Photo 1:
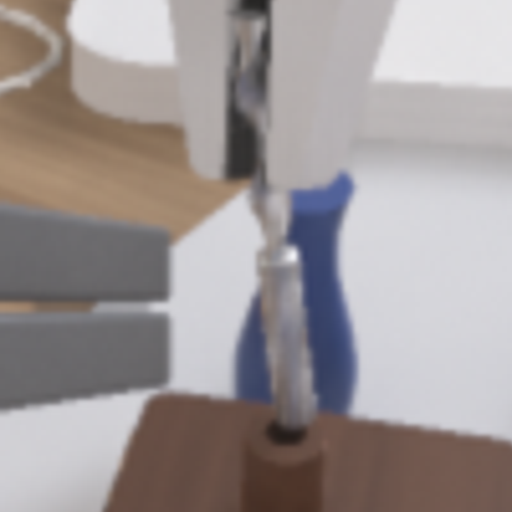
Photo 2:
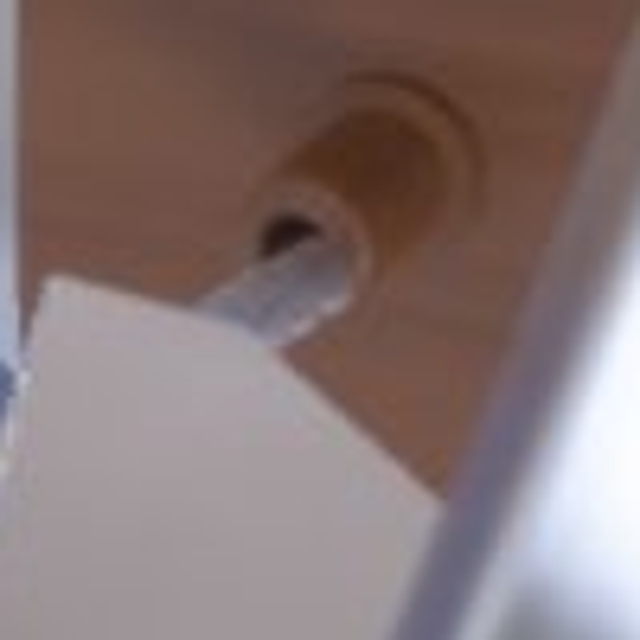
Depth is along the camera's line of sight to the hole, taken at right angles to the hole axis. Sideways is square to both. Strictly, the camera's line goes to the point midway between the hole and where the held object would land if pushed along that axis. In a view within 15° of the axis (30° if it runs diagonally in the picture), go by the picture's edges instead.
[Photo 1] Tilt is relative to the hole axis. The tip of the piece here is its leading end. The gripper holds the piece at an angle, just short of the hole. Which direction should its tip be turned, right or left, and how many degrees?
Left, 8.6 degrees
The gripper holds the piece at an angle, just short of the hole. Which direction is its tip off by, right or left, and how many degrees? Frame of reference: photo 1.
Right, 8.6 degrees
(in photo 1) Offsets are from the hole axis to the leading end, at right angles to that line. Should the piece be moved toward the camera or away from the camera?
toward the camera
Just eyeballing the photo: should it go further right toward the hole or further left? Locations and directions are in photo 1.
It should go further left.
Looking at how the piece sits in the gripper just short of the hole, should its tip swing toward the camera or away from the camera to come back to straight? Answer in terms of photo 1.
Its tip should swing 4.2° away from the camera.
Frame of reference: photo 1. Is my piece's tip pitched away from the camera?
No.
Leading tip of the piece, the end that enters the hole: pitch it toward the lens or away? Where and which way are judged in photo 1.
Away
